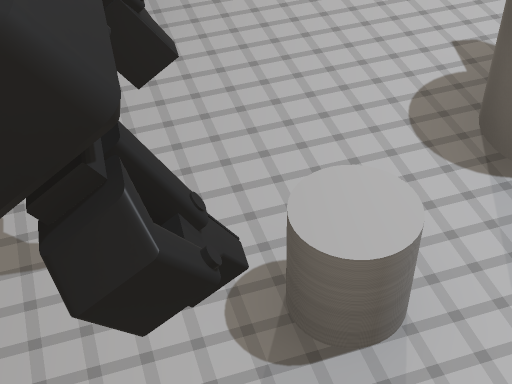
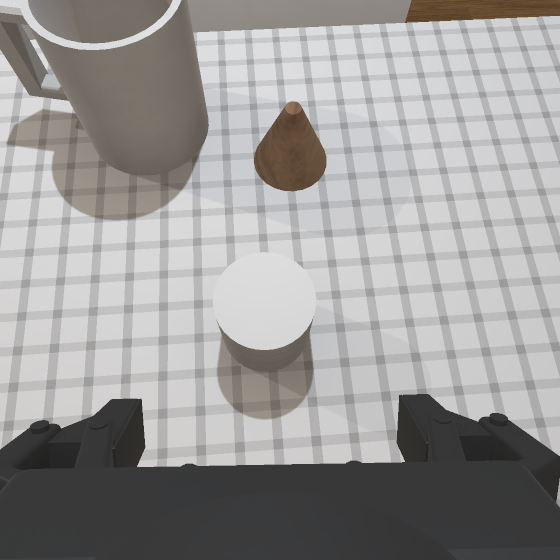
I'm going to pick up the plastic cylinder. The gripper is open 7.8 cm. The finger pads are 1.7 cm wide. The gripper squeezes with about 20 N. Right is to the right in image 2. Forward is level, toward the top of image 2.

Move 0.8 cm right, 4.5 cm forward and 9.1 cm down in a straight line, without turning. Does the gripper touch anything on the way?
Yes
